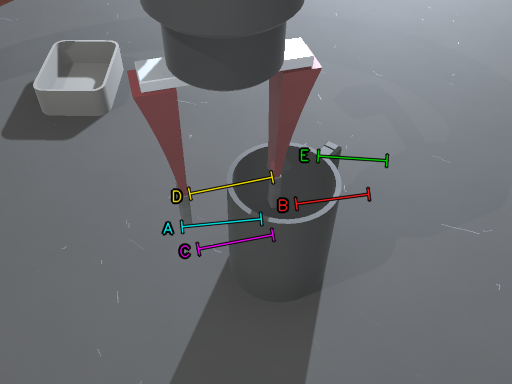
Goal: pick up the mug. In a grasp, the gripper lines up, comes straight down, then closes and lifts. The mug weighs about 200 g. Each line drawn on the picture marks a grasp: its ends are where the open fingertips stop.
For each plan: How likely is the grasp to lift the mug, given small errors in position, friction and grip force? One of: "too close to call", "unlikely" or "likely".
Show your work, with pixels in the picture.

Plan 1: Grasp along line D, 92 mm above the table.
Open fingertips: (189, 193) and (272, 177)
Way in: clear.
Between the pads: nothing. They close 5 mm short of it.
Answer: unlikely
